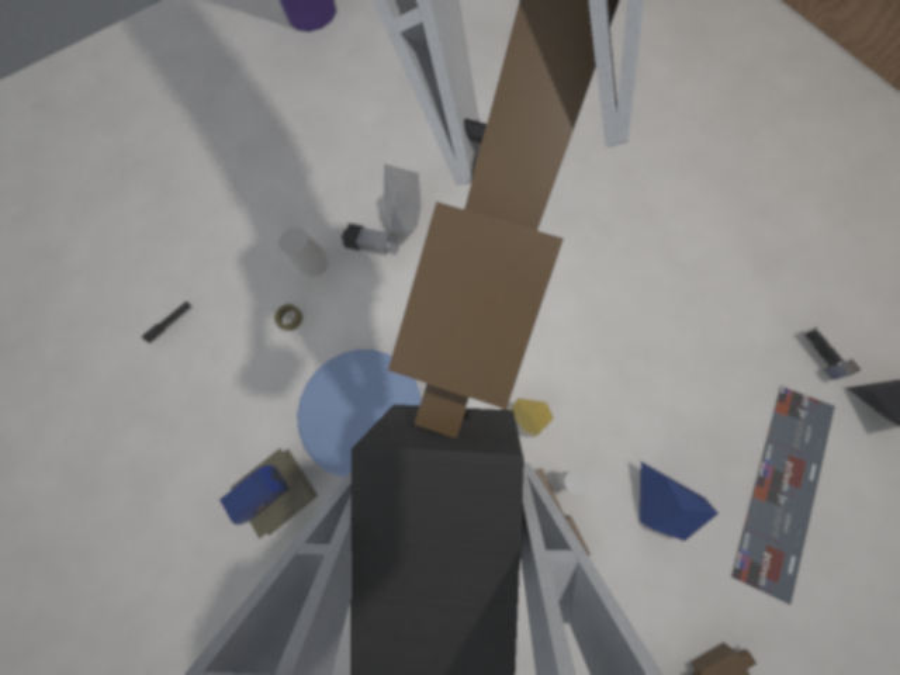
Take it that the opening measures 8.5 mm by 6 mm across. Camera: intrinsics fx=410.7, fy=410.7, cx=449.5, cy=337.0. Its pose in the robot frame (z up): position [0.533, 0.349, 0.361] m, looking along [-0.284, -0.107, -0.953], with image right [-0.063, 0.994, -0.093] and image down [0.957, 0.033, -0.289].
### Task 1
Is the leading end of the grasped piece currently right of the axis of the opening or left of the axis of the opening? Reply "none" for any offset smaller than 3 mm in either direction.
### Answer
none
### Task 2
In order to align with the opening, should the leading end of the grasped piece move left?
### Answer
no
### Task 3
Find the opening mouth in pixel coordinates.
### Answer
[448, 414]
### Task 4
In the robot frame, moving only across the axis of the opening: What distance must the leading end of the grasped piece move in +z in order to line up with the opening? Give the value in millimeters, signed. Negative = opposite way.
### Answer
-12.2
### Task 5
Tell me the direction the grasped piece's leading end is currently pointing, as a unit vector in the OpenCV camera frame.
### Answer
[-0.29, 0.95, 0.14]
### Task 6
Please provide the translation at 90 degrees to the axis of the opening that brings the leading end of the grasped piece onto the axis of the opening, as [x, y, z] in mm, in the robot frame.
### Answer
[-4.8, 0.6, -12.2]
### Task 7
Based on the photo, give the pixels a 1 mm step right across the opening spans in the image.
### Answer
4.6
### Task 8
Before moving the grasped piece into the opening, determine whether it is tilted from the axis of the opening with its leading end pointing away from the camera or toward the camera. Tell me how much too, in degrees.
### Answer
3 degrees away
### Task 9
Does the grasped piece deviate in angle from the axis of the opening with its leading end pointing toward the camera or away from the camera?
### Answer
away
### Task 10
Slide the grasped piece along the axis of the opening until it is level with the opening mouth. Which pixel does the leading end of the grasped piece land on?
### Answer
[437, 433]
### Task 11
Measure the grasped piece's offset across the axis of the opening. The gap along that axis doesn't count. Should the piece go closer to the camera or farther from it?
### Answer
Farther
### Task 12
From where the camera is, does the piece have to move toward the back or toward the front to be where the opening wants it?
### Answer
back
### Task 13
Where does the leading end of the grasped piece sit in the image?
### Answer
[437, 426]
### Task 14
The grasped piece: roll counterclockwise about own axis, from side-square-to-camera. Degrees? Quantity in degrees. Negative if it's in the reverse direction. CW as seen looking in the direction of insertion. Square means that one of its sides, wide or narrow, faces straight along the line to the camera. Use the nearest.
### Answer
-3
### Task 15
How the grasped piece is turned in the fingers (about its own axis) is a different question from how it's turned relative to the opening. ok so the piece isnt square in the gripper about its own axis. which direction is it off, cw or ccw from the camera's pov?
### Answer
ccw
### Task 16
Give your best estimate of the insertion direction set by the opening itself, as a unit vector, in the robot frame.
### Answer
[0.93, 0.00, -0.37]
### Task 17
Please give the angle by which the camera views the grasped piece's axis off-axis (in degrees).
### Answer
70
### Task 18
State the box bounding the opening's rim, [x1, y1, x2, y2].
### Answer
[427, 409, 468, 419]
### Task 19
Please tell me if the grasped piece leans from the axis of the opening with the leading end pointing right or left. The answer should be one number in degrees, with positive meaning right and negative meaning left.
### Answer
-15
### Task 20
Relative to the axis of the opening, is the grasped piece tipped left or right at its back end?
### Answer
right
